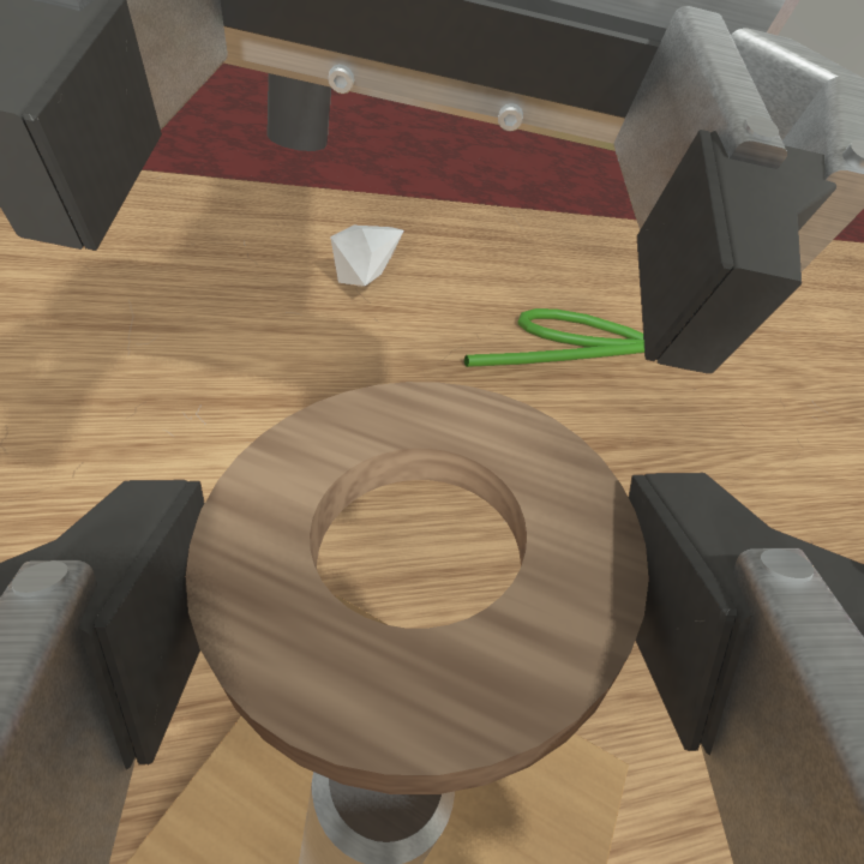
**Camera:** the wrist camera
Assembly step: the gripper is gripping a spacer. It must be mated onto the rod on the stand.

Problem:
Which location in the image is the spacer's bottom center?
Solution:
[419, 557]
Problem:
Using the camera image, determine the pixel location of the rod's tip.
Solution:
[386, 774]
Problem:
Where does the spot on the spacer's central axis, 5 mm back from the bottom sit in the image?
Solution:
[418, 536]
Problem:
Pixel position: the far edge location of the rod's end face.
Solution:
[403, 719]
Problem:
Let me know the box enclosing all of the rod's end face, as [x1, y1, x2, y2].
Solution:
[328, 716, 443, 841]
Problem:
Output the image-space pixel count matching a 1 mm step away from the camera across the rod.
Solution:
8.2
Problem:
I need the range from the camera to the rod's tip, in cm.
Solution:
9.1 cm
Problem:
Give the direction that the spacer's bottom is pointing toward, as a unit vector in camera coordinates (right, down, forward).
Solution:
[-0.01, 0.70, 0.71]
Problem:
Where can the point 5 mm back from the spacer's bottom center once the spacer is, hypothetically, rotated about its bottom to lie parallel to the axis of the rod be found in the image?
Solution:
[425, 534]
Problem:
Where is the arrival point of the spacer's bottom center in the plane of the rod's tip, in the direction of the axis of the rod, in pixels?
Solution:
[397, 632]
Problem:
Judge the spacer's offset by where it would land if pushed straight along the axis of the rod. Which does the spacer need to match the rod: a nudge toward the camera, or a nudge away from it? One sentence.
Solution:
It needs a nudge toward the camera.
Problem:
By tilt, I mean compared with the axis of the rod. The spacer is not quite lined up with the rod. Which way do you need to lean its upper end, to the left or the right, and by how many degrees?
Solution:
To the right, 9°
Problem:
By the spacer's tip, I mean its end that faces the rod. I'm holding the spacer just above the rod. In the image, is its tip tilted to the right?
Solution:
Yes
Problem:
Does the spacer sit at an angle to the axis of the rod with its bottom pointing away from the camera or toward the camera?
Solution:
Away
